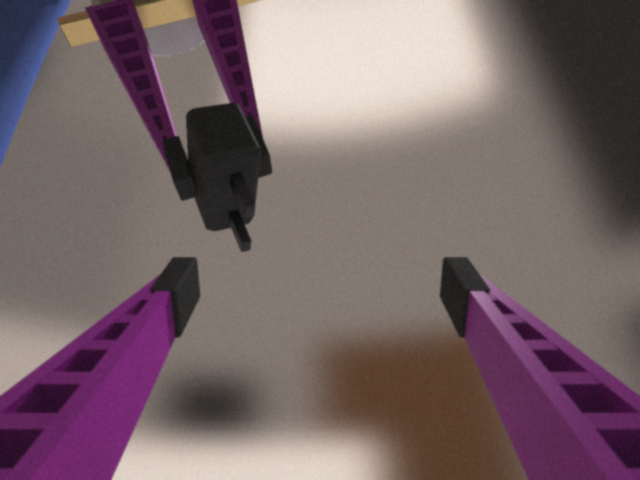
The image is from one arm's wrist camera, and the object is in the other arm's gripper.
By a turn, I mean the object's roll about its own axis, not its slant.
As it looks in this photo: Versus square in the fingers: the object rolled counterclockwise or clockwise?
Clockwise

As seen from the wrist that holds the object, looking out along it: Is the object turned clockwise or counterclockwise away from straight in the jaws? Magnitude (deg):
Counterclockwise, 12°
